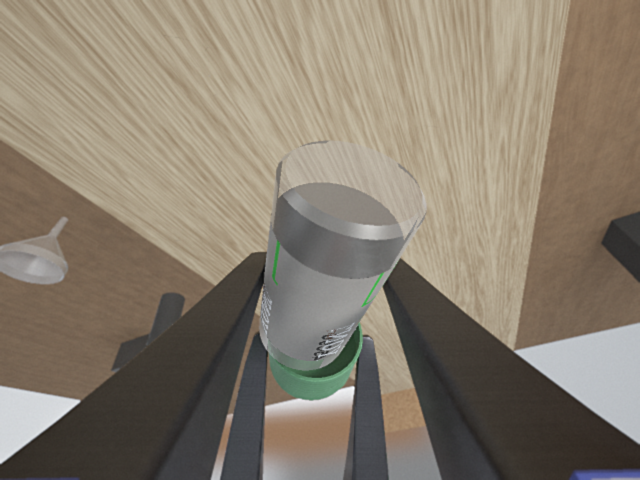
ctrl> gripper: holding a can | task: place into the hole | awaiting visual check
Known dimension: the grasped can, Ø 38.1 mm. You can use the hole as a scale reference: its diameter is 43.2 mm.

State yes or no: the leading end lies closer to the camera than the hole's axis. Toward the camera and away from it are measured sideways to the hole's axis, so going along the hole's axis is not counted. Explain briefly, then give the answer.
Leading end at [303, 326], hole at [315, 330]
Gap along the axis ≈ 12.4 mm
Pushed straight in, it lands at [302, 339]
Its miss has a component of 10.4 px closer to the camera
Scale that way ≈ 2.0 px/mm
Offset = 10.4 / 2.0 = 5.2 mm
Answer: Yes
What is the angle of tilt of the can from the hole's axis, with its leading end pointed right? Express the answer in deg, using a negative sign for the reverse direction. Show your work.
Leading end at [303, 326]
50 mm back along its center line: [329, 252]
If it were straight, that would be at [311, 250]
The difference has a component of 17.9 px right
At about 3.2 px/mm, that's 17.9 / 3.2 = 5.6 mm
Its tail end leans asin(5.6 / 50) = 6° that way, so its leading end points left
Answer: -6
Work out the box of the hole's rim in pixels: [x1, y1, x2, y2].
[270, 292, 360, 377]
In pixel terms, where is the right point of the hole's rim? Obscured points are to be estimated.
[360, 336]
